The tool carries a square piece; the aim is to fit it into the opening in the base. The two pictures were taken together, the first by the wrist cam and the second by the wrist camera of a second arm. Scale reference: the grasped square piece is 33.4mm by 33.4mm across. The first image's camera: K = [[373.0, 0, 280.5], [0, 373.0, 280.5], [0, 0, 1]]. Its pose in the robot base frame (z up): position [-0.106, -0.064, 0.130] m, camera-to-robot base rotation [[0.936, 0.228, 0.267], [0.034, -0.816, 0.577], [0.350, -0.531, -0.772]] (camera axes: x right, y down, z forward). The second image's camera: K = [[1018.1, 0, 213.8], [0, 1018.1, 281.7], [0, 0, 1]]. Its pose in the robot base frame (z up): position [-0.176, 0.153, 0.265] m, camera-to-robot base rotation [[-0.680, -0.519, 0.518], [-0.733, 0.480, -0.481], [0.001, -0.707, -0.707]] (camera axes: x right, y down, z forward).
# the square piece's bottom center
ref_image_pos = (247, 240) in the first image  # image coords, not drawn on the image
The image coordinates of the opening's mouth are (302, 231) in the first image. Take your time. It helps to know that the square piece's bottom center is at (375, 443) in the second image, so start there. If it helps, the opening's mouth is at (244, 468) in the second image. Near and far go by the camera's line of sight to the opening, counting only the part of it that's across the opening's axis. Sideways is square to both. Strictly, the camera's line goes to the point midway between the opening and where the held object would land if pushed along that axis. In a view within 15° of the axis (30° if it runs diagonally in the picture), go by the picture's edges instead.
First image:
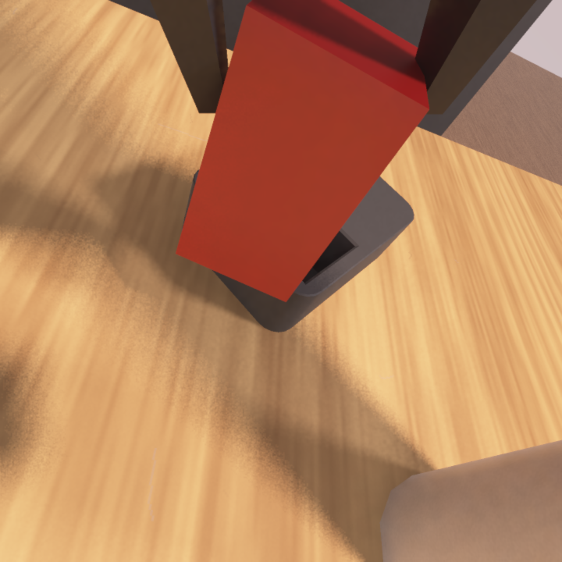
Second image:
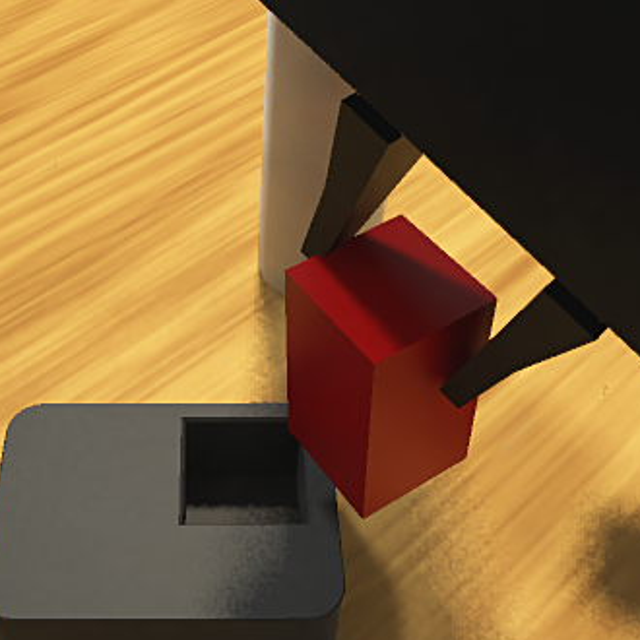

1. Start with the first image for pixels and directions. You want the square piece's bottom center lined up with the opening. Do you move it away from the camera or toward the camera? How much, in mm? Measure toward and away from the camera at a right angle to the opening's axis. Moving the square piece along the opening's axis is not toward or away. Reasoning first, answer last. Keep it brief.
The first image: bottom at (247, 240), opening at (302, 231)
The second image: bottom at (375, 443), opening at (244, 468)
Let g be the gap along the axis, d the offset away from the first image's camera, and s the offset to the right in the first image
s ≈ -15.2 mm
In the first image it looks -11.2 mm out along the axis: 0.74 g + 0.67 d + 0.05 s = -11.2
In the second image it looks 34.4 mm across the axis (right is positive): -0.89 d - 0.45 s = 34.4
Solving: g = 13.9 mm, d = -31.0 mm
Answer: Away, 31.0 mm

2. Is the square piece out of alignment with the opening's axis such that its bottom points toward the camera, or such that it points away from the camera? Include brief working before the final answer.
Bottom at (247, 240)
50 mm back along its center line: (323, 86)
If it were straight, that would be at (316, 89)
The difference has a component of 7.3 px away from the camera
At about 2.21 px/mm, that's 7.3 / 2.21 = 3.3 mm
Its back end leans asin(3.3 / 50) = 4° that way, so its bottom points toward the camera
Answer: Toward

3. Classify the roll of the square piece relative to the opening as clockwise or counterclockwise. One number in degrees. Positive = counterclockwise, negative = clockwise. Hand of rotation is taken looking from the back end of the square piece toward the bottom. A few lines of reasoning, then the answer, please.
Across its bottom, its midline runs from (197, 216) to (296, 262)
Matched to the opening, that would run from (213, 203) to (284, 278)
So it's rolled about 31° counterclockwise
Answer: 31

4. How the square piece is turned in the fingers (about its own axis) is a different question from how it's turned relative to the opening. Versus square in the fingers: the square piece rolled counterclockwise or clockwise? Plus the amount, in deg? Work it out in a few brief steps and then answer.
Across its bottom, its midline runs from (197, 216) to (296, 262)
Square in the fingers, that would run from (193, 225) to (297, 253)
So it's rolled about 14° clockwise
Answer: Clockwise, 14°

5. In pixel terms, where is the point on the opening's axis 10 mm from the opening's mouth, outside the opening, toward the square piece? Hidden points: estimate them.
(313, 214)

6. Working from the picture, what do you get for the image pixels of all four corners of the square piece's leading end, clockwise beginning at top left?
(214, 186), (304, 229), (286, 302), (175, 253)

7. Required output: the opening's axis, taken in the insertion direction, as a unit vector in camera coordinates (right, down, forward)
[-0.35, 0.53, 0.77]

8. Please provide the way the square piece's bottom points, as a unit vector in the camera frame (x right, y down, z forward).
[-0.38, 0.57, 0.73]

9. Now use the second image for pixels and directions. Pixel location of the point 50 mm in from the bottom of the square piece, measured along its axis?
(386, 316)

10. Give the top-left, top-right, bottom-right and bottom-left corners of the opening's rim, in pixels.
(184, 420), (301, 419), (309, 522), (182, 522)

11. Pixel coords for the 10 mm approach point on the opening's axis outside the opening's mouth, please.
(245, 447)

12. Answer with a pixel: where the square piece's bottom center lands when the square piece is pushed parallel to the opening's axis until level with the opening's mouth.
(369, 473)

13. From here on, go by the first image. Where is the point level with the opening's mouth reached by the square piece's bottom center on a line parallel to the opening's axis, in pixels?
(236, 265)

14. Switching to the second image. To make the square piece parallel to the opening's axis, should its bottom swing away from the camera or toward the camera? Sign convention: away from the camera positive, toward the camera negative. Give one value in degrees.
-1

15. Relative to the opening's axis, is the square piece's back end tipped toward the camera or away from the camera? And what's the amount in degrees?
Toward, 1°

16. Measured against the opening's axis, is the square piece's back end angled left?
Yes

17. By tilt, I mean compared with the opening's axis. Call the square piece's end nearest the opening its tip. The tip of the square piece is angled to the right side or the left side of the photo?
It is angled to the right side.
